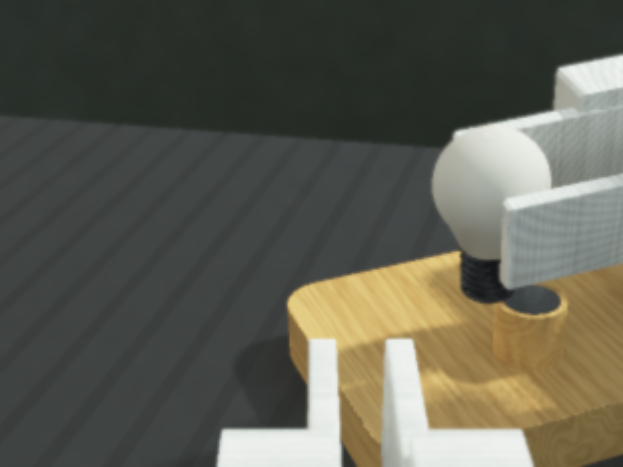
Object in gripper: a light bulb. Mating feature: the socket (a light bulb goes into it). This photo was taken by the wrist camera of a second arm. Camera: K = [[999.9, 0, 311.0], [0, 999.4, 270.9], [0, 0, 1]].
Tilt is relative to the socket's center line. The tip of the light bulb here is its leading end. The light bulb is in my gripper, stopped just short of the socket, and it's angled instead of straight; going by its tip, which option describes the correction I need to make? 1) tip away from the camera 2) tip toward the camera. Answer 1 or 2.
2

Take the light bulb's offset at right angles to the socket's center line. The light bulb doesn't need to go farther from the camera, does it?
Yes, it does.

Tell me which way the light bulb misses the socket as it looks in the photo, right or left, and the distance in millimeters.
Left, 11.0 millimeters

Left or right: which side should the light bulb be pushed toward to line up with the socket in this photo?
right
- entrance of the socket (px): (531,299)
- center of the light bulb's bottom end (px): (487,287)
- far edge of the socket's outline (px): (531,284)
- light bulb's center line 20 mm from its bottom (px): (489,221)
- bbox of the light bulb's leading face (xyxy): [460, 270, 515, 305]
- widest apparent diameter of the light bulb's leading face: 55 px
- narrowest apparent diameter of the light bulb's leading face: 34 px
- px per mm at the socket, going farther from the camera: 2.0
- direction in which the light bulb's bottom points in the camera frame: [0.08, 0.78, 0.62]
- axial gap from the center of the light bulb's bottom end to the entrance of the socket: 10.1 mm
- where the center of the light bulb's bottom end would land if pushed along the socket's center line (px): (485,322)
